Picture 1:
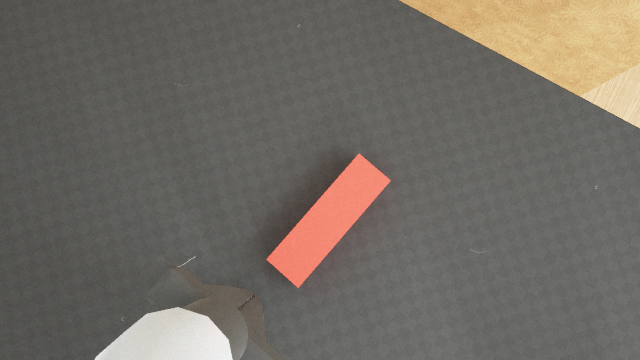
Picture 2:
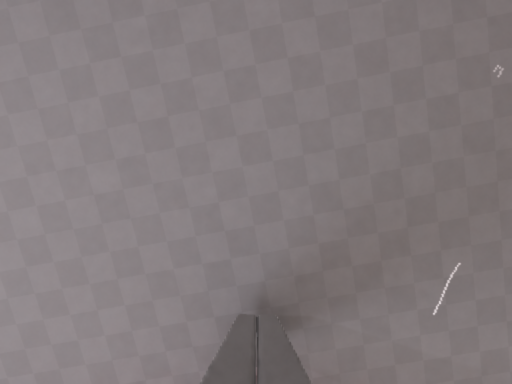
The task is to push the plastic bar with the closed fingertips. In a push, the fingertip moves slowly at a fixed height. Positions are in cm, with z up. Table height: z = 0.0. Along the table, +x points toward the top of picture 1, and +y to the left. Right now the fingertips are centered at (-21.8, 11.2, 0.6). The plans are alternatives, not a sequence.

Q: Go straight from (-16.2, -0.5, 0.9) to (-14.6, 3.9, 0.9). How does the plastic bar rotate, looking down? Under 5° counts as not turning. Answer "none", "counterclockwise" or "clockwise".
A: none

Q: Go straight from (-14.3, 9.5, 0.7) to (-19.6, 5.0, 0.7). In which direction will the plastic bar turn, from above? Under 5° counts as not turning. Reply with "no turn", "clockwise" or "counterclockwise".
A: counterclockwise

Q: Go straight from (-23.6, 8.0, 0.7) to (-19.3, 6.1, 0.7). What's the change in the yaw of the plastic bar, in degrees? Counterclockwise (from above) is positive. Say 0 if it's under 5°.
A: 0
